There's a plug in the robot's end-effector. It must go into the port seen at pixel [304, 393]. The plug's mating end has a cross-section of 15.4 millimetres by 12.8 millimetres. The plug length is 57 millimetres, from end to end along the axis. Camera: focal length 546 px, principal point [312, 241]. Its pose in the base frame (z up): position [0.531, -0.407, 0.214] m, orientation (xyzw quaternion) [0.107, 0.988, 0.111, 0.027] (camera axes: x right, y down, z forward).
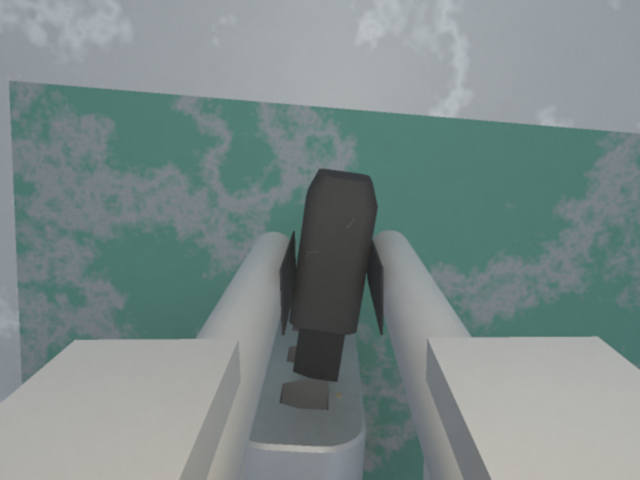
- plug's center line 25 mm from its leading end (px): [327, 286]
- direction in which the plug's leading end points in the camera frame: [-0.14, 0.96, 0.25]
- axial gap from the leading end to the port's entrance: 3.7 mm
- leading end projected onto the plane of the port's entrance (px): [315, 378]
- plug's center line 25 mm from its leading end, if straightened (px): [319, 285]
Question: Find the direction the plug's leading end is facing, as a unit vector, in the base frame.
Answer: [0.35, 0.94, -0.02]
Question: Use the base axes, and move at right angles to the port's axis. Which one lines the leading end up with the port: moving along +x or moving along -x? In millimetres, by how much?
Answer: 2.5 mm +x
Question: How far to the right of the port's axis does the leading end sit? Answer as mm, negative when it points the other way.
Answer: 2.8
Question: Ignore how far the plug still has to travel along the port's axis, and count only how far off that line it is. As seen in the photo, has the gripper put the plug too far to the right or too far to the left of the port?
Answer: It has put it too far to the right.
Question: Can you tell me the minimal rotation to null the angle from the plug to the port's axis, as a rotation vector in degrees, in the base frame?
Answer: [1, 0, 6]
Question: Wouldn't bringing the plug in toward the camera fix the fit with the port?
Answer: Yes
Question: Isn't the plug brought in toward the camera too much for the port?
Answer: No
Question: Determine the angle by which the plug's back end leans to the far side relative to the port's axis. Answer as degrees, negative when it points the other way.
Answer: -1.5
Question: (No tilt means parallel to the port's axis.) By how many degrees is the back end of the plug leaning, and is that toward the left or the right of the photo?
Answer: 5.5°, toward the right.
